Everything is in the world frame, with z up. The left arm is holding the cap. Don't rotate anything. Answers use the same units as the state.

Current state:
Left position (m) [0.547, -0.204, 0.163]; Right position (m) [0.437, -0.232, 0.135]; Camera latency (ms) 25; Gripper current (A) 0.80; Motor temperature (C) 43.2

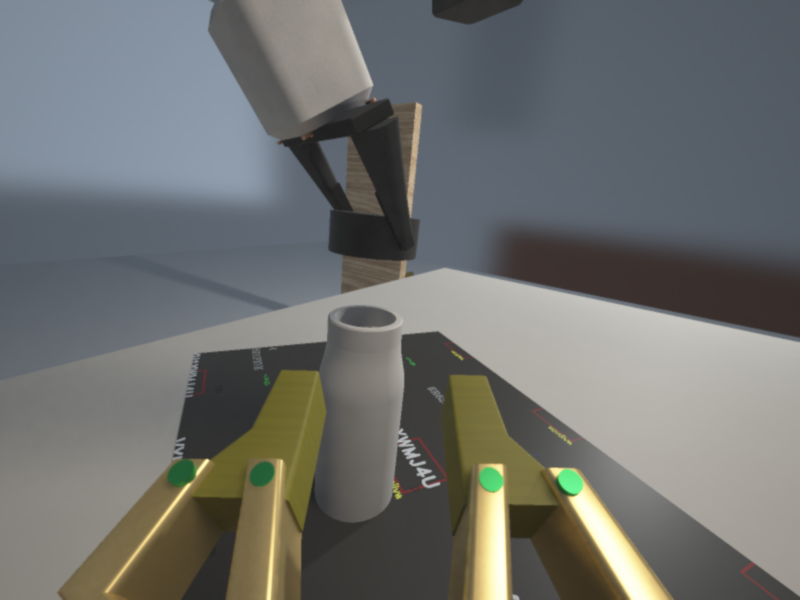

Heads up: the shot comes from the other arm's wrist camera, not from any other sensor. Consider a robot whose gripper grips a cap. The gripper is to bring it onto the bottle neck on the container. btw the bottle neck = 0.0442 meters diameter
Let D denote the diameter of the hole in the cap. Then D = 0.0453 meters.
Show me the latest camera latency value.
25 ms
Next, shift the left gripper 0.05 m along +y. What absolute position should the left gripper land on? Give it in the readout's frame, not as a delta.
[0.547, -0.154, 0.163]
